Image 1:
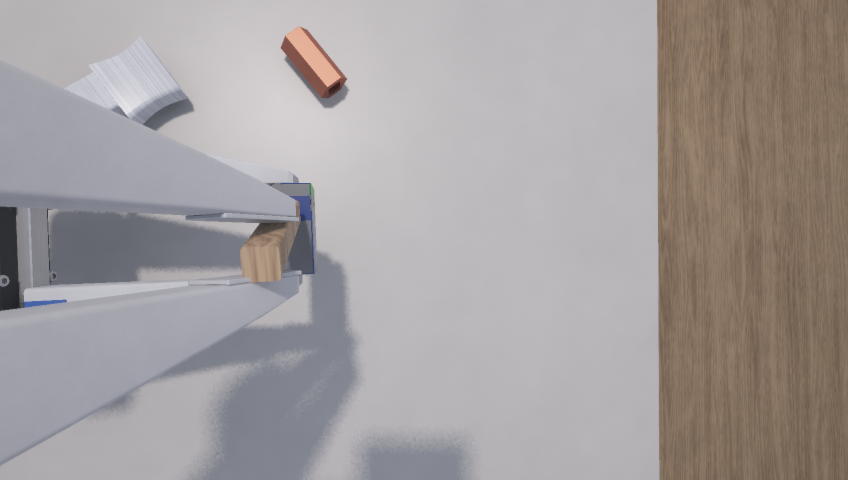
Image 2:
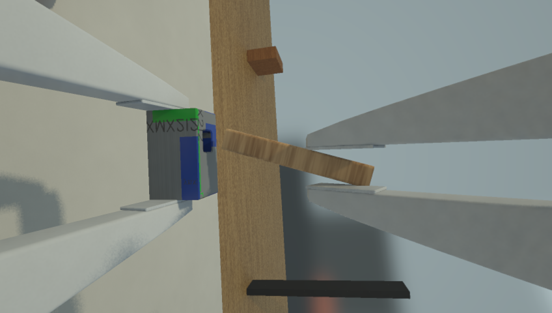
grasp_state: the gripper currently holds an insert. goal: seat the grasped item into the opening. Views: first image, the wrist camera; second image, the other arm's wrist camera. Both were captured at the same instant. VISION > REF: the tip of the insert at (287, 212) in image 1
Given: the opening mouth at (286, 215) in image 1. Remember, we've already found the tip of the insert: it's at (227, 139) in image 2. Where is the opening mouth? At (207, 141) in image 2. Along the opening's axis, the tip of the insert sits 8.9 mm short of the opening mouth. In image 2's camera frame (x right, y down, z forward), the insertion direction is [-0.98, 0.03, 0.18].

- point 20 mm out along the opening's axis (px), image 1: (279, 212)
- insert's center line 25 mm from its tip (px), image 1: (280, 227)
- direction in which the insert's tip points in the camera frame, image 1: [-0.20, -0.27, 0.94]
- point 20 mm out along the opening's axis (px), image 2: (249, 139)
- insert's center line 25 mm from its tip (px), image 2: (278, 152)
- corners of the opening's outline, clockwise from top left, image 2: (202, 129), (211, 131), (212, 151), (203, 152)
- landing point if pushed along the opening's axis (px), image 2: (209, 139)
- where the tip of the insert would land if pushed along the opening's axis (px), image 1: (290, 213)
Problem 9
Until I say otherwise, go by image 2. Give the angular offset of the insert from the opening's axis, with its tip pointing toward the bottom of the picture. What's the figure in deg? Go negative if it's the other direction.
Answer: -16.2
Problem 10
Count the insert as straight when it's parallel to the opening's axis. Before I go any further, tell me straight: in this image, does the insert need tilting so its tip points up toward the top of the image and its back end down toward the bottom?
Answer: No
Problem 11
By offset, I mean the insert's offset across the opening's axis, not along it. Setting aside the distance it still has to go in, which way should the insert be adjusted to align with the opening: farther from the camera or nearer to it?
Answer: Nearer
